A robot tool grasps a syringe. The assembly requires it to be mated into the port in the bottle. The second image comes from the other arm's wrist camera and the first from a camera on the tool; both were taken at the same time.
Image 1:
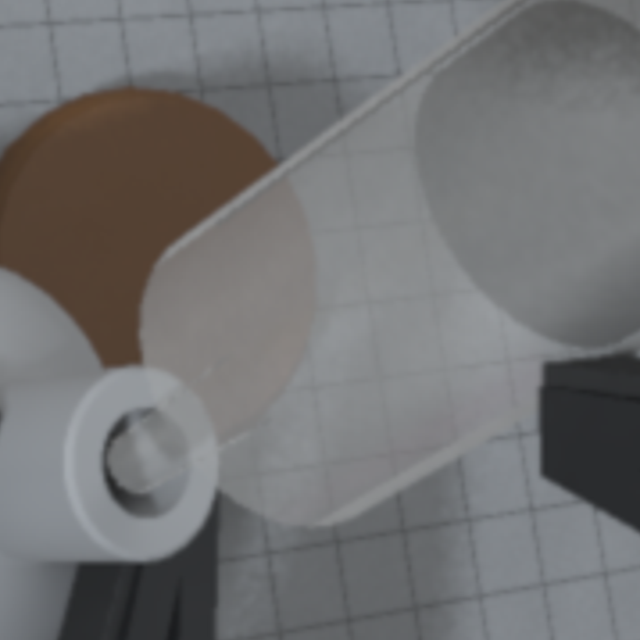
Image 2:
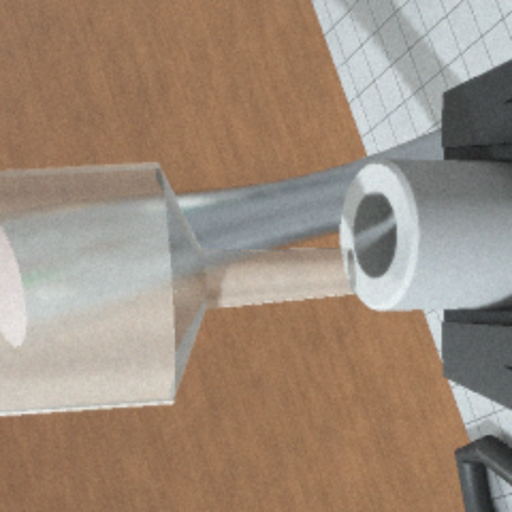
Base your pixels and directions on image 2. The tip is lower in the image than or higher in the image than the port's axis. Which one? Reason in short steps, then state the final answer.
Tip at (351, 270), port at (374, 234)
Gap along the axis ≈ 2.5 mm
Pushed straight in, it lands at (379, 270)
Its miss has a component of 36.0 px toward the bottom of the picture
Scale that way ≈ 12.67 px/mm
Offset = 36.0 / 12.67 = 2.8 mm
=> Lower

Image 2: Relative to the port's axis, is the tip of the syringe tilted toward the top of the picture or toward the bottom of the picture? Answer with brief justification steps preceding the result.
Tip at (351, 270)
20 mm back along its center line: (95, 286)
If it were straight, that would be at (111, 273)
The difference has a component of 14.7 px toward the bottom of the picture
At about 13.37 px/mm, that's 14.7 / 13.37 = 1.1 mm
Its tail end leans asin(1.1 / 20) = 3° that way, so its tip points toward the top of the picture
=> Up

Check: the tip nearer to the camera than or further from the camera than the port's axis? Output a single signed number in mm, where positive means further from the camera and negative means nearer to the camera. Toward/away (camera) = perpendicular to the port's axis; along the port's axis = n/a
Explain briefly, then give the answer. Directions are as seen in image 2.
Image 2: tip at (351, 270), port at (374, 234)
Image 1: tip at (132, 464), port at (146, 462)
Let g be the gap along the axis, d the offset away from image 2's camera, and s the offset downward in image 2
s ≈ 2.8 mm
In image 2 it looks 1.8 mm out along the axis: 0.87 g + 0.5 d - 0.01 s = 1.8
In image 1 it looks 0.1 mm across the axis (down is positive): -0.98 d - 0.21 s = 0.1
Solving: g = 2.5 mm, d = -0.7 mm
=> -0.7

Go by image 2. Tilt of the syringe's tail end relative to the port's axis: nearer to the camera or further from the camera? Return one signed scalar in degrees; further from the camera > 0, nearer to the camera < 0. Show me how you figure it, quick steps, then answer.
If it were straight, the syringe would be seen about 61° from end-on
It's seen about 80° from end-on
Its tail end leans 80 - 61 = 19° further from the camera, so its tip points nearer to the camera
=> 19
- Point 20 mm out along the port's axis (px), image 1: (357, 452)
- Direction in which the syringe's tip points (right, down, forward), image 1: [-0.59, 0.46, 0.67]
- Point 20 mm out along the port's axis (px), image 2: (139, 234)
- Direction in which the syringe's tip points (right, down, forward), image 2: [0.99, -0.06, 0.10]
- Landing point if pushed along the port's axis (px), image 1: (108, 466)
